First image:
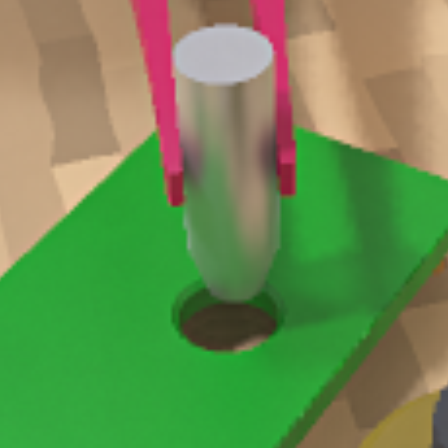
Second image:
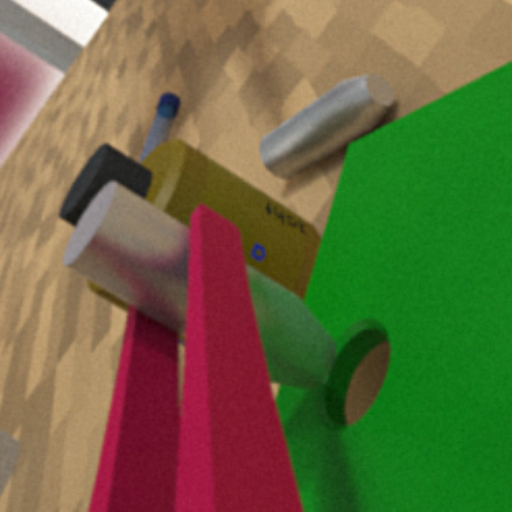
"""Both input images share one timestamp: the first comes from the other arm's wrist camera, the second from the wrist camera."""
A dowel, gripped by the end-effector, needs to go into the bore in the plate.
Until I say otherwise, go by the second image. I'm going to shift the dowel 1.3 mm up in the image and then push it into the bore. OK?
Yes. It's already straight, so go ahead.
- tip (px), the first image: [235, 282]
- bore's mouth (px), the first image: [228, 311]
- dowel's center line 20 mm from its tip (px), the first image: [229, 177]
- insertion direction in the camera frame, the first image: [0.03, 0.74, 0.67]
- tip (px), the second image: [317, 362]
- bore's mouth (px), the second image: [351, 372]
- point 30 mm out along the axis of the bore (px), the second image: [188, 271]
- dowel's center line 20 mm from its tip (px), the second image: [209, 295]
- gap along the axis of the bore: 5.5 mm
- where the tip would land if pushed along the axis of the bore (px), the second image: [346, 379]
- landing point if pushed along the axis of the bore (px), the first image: [236, 309]
